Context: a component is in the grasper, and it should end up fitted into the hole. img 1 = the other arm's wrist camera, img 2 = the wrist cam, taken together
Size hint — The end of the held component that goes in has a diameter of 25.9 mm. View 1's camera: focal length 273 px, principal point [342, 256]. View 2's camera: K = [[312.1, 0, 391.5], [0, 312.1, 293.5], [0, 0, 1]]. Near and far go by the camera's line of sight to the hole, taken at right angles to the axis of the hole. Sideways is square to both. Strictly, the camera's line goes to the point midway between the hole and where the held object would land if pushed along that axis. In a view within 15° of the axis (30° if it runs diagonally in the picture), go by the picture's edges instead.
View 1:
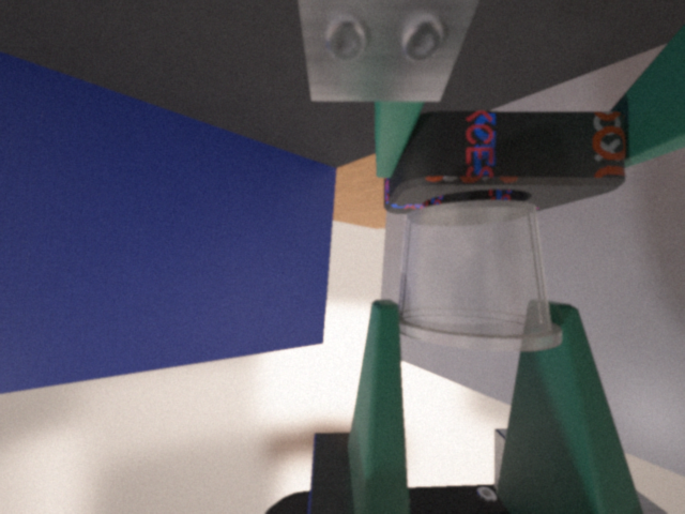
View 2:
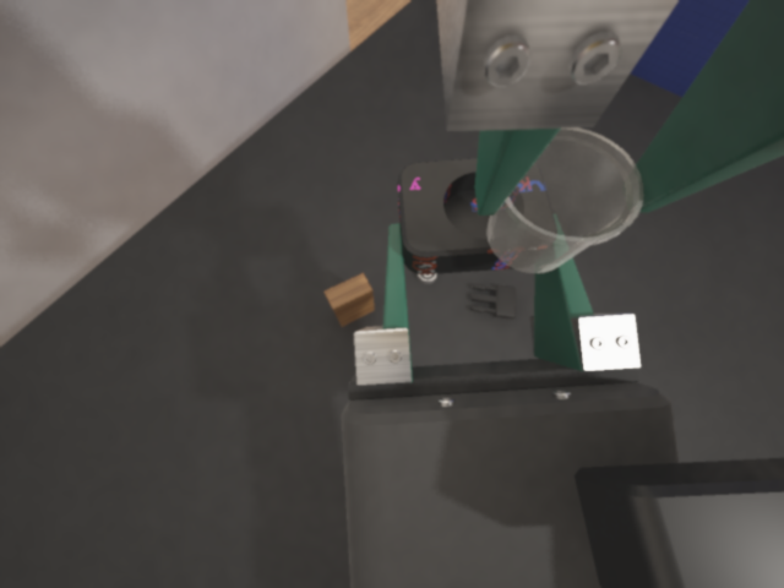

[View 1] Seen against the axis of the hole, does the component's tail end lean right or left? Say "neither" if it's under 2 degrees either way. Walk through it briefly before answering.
Leading end at [464, 214]
20 mm back along its center line: [465, 304]
If it were straight, that would be at [464, 304]
The difference has a component of 1.0 px right
At about 4.97 px/mm, that's 1.0 / 4.97 = 0.2 mm
Its tail end leans asin(0.2 / 20) = 1° that way, so its leading end points left
=> neither
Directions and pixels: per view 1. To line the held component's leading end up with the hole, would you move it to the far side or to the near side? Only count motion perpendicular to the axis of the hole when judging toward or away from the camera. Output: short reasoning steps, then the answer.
View 1: leading end at [464, 214], hole at [472, 202]
View 2: leading end at [529, 234], hole at [483, 203]
Let g be the gap along the axis, d the offset away from view 1's camera, and s the offset to the right in view 1
s ≈ -1.8 mm
In view 1 it looks 2.5 mm out along the axis: 0.98 g + 0.2 d = 2.5
In view 2 it looks 16.5 mm across the axis (right is positive): -0.78 d - 0.63 s = 16.5
Solving: g = 6.6 mm, d = -19.7 mm
=> far side
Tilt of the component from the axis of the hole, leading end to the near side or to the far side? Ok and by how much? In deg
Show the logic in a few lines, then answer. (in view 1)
Leading end at [464, 214]
20 mm back along its center line: [465, 304]
If it were straight, that would be at [464, 304]
The difference has a component of 0.1 px to the near side
At about 0.61 px/mm, that's 0.1 / 0.61 = 0.2 mm
Its tail end leans asin(0.2 / 20) = 1° that way, so its leading end points to the far side
=> 1 degree to the far side
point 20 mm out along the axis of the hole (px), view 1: [472, 272]
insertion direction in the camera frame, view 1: [0.01, -1.00, 0.02]
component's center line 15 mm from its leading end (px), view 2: [550, 205]
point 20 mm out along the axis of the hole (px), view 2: [500, 161]
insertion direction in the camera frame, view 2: [0.04, 0.35, 0.94]
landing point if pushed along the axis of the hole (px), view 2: [521, 245]
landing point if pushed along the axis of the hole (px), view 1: [464, 184]
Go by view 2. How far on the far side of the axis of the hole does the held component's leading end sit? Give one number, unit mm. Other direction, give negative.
-9.0
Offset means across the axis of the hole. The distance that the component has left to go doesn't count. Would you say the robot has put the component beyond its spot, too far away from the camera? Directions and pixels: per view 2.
No
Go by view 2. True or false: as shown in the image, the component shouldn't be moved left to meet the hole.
False
